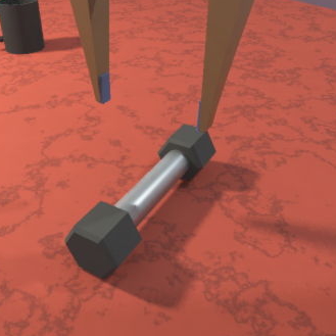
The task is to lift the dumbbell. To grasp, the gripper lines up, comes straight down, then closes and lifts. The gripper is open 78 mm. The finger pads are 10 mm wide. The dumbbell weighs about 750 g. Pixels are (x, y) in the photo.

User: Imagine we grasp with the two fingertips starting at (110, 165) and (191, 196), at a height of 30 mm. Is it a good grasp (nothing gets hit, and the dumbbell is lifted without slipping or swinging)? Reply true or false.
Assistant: false
